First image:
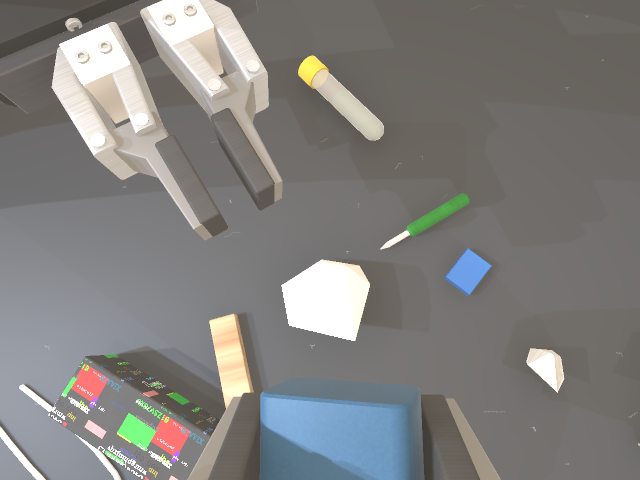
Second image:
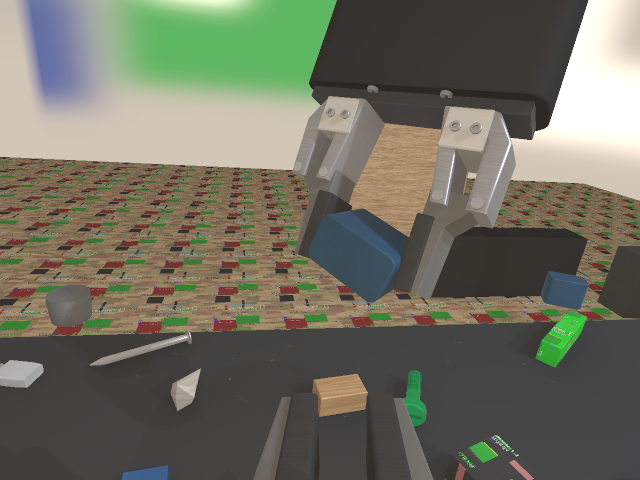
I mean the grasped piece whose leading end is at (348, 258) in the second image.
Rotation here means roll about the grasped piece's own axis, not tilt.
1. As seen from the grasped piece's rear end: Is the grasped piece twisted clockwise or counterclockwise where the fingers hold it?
Counterclockwise
